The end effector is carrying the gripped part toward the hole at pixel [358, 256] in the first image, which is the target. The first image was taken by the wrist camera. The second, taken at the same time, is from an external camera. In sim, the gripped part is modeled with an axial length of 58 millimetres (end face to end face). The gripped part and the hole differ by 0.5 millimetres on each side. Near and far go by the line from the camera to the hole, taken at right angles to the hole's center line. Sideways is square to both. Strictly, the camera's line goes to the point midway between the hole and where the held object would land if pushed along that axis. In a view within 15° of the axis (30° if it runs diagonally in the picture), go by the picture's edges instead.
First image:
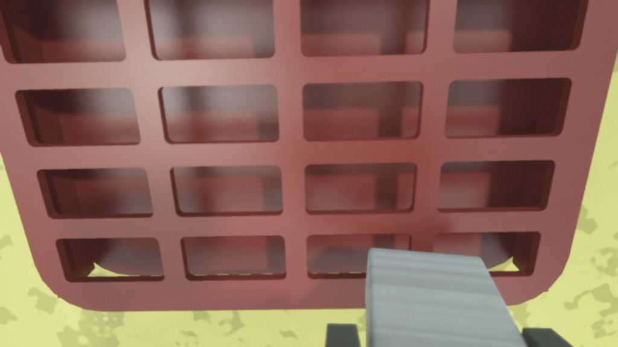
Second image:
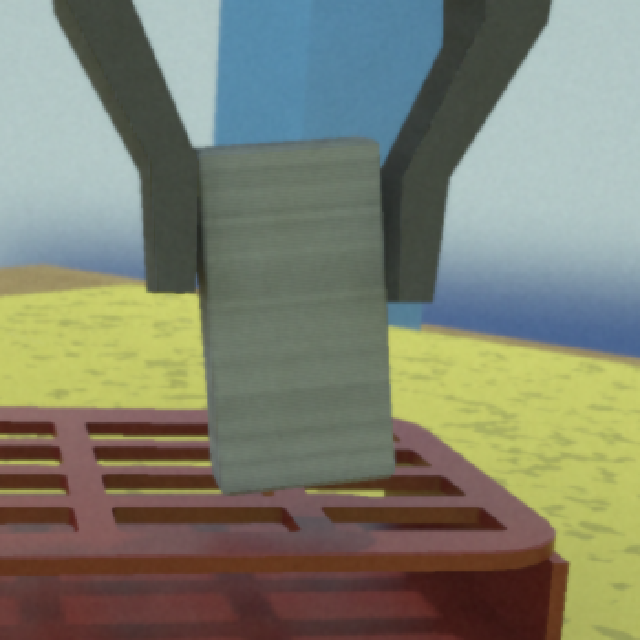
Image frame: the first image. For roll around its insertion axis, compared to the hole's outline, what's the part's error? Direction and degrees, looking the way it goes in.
Clockwise 2°

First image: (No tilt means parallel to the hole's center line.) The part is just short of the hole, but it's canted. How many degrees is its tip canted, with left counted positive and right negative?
-7°

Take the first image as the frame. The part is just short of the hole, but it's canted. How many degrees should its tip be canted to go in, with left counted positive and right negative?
+7°

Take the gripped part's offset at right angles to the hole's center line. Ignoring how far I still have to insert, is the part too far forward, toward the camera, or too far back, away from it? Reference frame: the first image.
It's too far back.

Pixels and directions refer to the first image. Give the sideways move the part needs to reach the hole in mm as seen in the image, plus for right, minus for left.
-16 mm

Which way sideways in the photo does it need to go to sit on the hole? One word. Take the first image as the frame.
left
